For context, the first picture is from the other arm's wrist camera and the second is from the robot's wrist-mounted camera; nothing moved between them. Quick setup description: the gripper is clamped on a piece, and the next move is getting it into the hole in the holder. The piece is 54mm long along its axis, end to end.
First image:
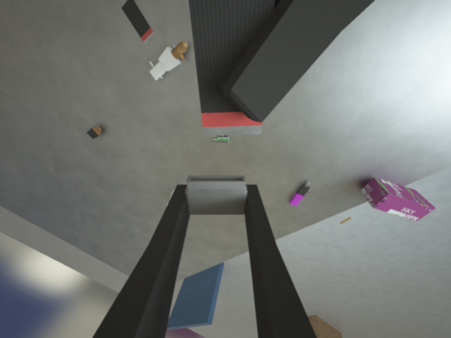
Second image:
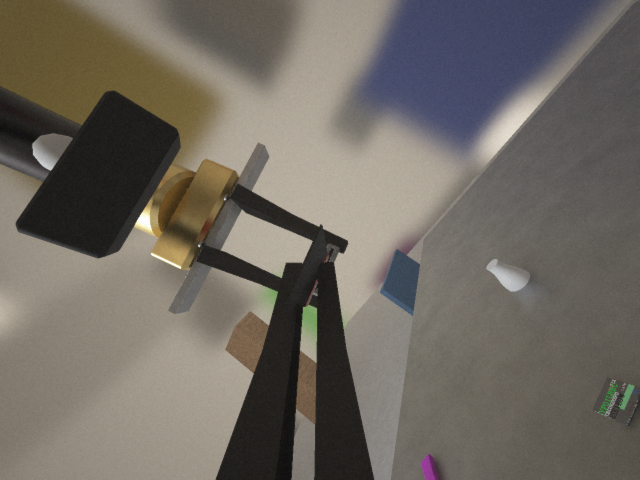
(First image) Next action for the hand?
Swing the piece's rear end 3 degrees away from the camera, pivoting on its tip. Move the piece 8.0 mm left. Then slide it straight in.
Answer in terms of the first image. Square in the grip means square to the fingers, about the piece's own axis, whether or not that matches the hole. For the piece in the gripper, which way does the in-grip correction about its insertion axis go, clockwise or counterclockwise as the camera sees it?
counterclockwise
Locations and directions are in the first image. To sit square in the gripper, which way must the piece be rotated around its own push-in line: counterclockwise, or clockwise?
It must be rotated counterclockwise, by 24 degrees.
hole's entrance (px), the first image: [216, 178]
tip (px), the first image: [232, 134]
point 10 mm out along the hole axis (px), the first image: [215, 161]
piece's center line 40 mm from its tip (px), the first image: [231, 12]
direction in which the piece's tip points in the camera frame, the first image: [0.03, 0.81, 0.59]
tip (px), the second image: [317, 280]
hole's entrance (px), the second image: [323, 268]
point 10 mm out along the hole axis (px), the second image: [323, 267]
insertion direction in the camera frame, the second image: [0.02, 0.18, 0.98]
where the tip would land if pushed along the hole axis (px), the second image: [318, 281]
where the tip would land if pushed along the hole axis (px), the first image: [231, 178]
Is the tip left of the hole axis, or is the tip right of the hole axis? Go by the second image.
left
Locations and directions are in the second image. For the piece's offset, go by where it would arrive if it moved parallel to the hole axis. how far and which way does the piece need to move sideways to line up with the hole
2.8 mm right
